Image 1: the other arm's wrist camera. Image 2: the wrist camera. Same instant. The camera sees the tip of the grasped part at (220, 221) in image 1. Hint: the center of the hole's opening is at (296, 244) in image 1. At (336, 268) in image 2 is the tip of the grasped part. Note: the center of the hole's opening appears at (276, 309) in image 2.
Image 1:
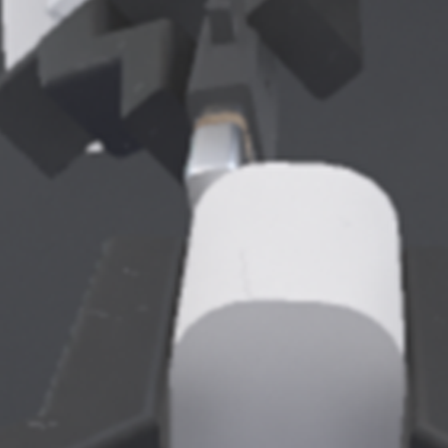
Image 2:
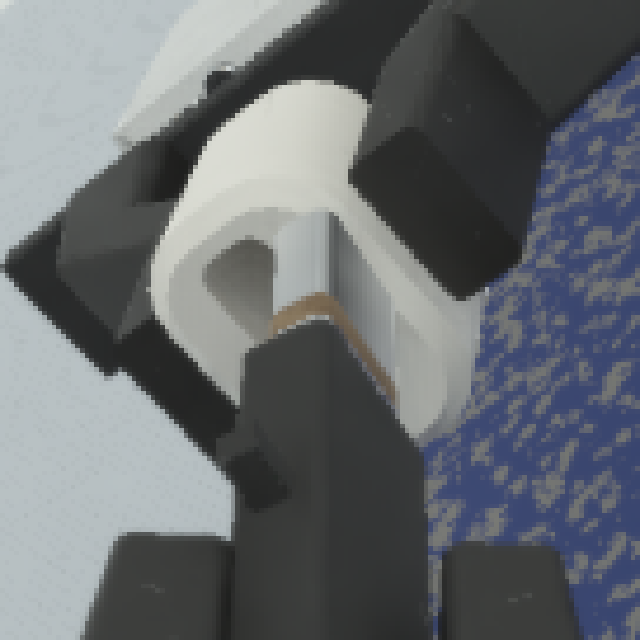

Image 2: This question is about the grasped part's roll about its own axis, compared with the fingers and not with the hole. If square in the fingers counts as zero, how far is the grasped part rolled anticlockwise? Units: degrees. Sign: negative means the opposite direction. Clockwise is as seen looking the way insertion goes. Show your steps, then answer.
Across its tip, its midline runs from (308, 282) to (363, 255)
Square in the fingers, that would run from (304, 268) to (367, 269)
So it's rolled about 31° anticlockwise
Answer: 31
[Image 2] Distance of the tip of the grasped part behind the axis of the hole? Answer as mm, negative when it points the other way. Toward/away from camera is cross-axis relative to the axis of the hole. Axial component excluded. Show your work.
Image 2: tip at (336, 268), hole at (276, 309)
Image 1: tip at (220, 221), hole at (296, 244)
Let g be the gap along the axis, d the offset away from image 2's camera, and s the offset to the right in image 2
s ≈ 3.7 mm
In image 2 it looks -4.8 mm out along the axis: 0.47 g + 0.88 d - 0.02 s = -4.8
In image 1 it looks 2.1 mm out along the axis: 0.55 g - 0.45 d - 0.71 s = 2.1
Solving: g = 2.9 mm, d = -6.9 mm
Answer: -6.9
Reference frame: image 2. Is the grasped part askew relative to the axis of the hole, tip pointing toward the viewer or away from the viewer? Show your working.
Tip at (336, 268)
30 mm back along its center line: (334, 491)
If it were straight, that would be at (282, 449)
The difference has a component of 27.7 px away from the viewer
At about 11.89 px/mm, that's 27.7 / 11.89 = 2.3 mm
Its rear end leans asin(2.3 / 30) = 4° that way, so its tip points toward the viewer
Answer: Toward
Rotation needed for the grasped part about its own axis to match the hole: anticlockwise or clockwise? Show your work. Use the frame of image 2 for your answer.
Across its tip, its midline runs from (308, 282) to (363, 255)
Matched to the hole, that would run from (312, 286) to (359, 251)
So it's rolled about 11° clockwise
Answer: Anticlockwise
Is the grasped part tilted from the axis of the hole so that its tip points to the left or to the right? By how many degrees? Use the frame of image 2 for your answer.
Left, 9°
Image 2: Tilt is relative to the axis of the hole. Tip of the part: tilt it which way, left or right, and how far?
9° to the right
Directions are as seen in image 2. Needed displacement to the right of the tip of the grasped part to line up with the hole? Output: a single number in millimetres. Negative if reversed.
-3.7
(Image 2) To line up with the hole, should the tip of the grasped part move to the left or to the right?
Left
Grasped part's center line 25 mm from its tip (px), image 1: (231, 139)
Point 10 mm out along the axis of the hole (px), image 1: (298, 193)
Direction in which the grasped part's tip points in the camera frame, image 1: [0.03, 0.35, -0.94]
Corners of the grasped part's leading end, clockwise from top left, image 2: (272, 230), (328, 203), (397, 306), (343, 332)
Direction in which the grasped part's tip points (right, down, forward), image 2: [-0.05, -0.59, 0.81]
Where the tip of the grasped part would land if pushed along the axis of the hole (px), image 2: (340, 253)
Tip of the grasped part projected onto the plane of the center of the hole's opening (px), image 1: (218, 236)
